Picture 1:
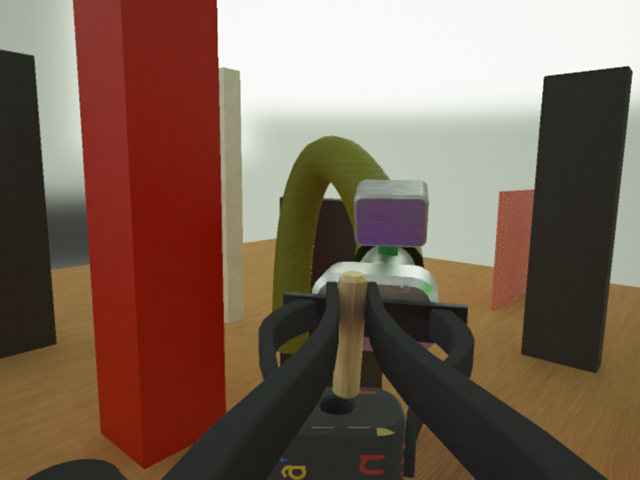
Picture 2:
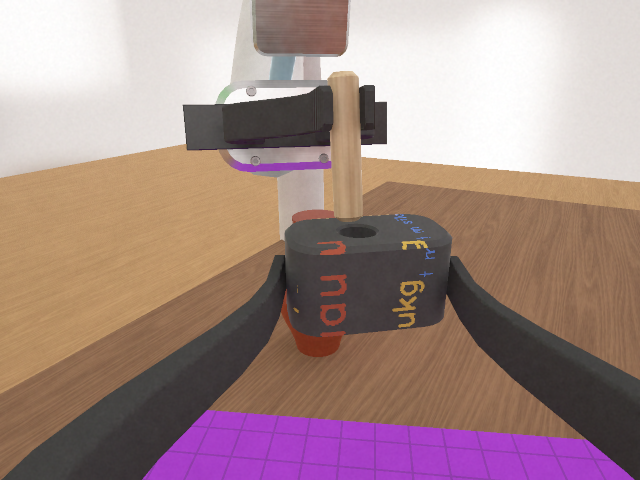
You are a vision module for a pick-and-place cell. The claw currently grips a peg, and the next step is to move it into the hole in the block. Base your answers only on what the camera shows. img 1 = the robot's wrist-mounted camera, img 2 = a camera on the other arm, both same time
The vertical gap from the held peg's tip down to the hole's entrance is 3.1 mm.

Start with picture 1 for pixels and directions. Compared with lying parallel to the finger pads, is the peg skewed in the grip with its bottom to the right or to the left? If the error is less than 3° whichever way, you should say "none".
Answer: none

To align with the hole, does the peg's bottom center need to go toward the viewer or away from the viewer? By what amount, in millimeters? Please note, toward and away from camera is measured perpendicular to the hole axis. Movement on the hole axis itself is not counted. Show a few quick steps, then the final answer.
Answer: Picture 1: bottom at (345, 394), hole at (336, 404)
Picture 2: bottom at (348, 219), hole at (357, 230)
Let g be the gap along the axis, d the offset away from picture 1's camera, and s the offset to the right in picture 1
s ≈ 2.4 mm
In picture 1 it looks 2.8 mm out along the axis: 0.88 g + 0.48 d = 2.8
In picture 2 it looks 2.7 mm out along the axis: 0.94 g - 0.32 d - 0.07 s = 2.7
Solving: g = 3.1 mm, d = 0.1 mm
So: toward, 0.1 mm

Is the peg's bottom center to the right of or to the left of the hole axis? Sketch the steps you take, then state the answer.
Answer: Bottom at (345, 394), hole at (336, 404)
Gap along the axis ≈ 3.1 mm
Pushed straight in, it lands at (345, 404)
Its miss has a component of 8.5 px to the right
Scale that way ≈ 3.55 px/mm
Offset = 8.5 / 3.55 = 2.4 mm
So: right

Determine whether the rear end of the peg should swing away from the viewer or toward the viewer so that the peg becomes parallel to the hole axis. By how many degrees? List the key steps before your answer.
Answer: If it were straight, the peg would be seen about 63° from end-on
It's seen about 57° from end-on
Its rear end leans 63 - 57 = 6° toward the viewer, so its bottom points away from the viewer
So: away, 6°

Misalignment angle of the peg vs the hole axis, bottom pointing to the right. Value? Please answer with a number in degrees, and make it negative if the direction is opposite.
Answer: -2

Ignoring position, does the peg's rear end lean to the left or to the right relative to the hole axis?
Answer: right
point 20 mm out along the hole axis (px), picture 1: (338, 336)
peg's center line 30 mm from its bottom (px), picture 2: (343, 97)
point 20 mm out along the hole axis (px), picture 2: (359, 153)
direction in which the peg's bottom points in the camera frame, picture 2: [0.06, 0.96, 0.26]
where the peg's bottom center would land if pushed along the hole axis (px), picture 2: (348, 231)

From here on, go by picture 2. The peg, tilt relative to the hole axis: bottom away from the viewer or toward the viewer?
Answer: toward

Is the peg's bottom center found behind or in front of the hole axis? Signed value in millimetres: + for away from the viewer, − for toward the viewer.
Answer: -0.7
